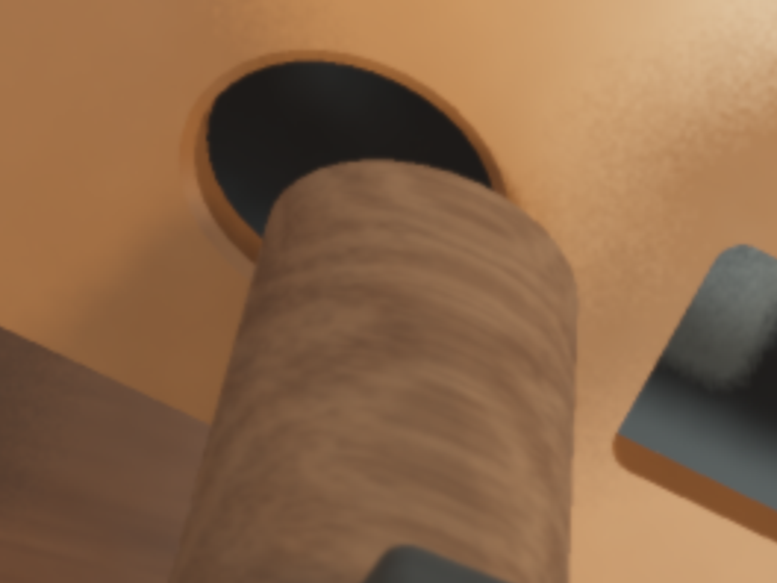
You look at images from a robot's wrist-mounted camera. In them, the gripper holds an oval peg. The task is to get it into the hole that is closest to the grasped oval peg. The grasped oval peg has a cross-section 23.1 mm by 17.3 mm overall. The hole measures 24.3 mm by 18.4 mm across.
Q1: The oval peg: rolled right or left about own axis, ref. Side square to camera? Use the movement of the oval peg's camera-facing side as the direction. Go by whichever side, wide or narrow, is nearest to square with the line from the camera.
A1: Right
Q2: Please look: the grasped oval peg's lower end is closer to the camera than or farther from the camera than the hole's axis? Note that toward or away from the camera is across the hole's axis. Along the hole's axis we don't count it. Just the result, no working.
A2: Farther
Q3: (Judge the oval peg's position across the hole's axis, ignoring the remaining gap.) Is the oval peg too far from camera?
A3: Yes
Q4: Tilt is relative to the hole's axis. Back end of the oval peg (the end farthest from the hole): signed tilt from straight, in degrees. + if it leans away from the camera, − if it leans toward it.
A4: 21°
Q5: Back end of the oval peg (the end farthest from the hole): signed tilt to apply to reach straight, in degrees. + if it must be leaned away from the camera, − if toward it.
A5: -21°
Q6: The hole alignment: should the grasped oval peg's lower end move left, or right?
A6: Left
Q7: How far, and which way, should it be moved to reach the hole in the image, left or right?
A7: 7 mm left
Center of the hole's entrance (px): [345, 190]
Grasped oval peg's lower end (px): [423, 270]
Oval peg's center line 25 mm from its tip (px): [385, 528]
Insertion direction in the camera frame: [-0.02, -0.24, 0.97]
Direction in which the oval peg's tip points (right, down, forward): [0.05, -0.57, 0.82]
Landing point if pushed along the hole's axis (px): [427, 227]
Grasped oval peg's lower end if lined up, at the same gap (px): [334, 230]
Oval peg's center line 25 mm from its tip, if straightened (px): [412, 398]
